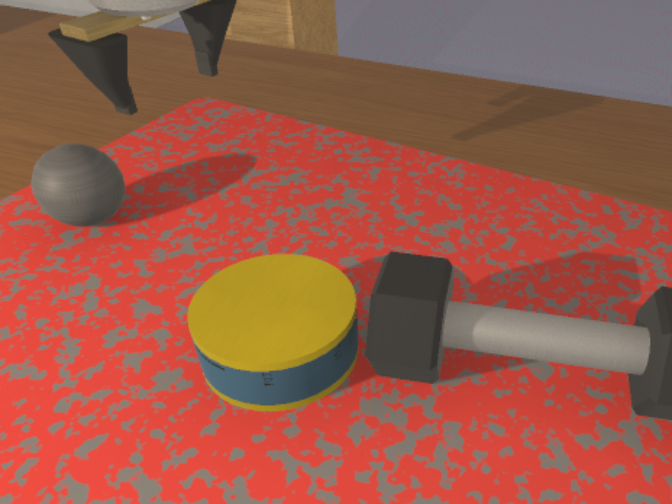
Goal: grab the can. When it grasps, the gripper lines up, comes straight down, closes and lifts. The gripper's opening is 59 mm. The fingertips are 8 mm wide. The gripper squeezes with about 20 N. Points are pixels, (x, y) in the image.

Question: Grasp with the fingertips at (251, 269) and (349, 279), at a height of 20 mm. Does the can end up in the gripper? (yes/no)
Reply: no
